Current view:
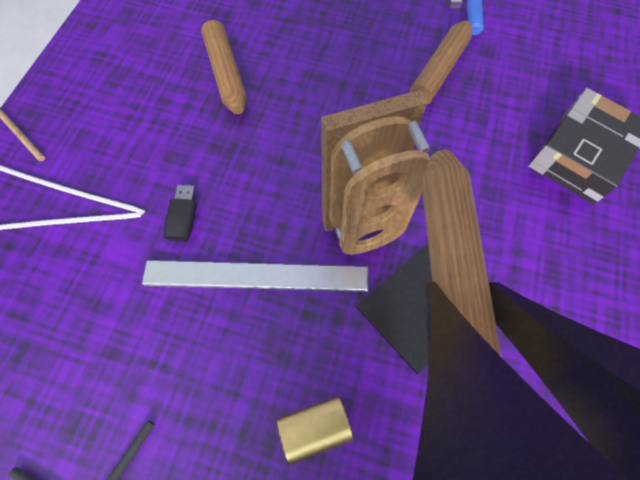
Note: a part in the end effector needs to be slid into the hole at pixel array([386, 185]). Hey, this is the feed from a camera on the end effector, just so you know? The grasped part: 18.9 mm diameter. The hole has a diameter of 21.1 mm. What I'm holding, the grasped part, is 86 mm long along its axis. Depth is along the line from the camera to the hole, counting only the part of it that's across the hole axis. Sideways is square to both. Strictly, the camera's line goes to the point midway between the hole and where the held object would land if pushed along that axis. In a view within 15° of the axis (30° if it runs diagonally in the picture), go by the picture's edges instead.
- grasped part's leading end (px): x=441, y=156
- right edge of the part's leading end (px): x=452, y=153
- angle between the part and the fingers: 51°
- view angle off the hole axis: 66°
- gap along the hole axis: 8.1 mm
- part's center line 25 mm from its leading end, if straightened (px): x=468, y=208
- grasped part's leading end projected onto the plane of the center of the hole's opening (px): x=433, y=140
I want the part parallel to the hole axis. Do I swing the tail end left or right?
right
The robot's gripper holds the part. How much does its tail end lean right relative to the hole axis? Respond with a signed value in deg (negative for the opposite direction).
-16
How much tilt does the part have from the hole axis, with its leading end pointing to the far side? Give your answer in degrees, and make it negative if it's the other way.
11
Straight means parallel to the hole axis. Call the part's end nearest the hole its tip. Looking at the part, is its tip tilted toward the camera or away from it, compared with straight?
away
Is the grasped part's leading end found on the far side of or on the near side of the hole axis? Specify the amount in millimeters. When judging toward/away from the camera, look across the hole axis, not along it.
20.3 mm to the near side
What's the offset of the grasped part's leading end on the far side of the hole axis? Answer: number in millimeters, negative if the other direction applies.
-20.3
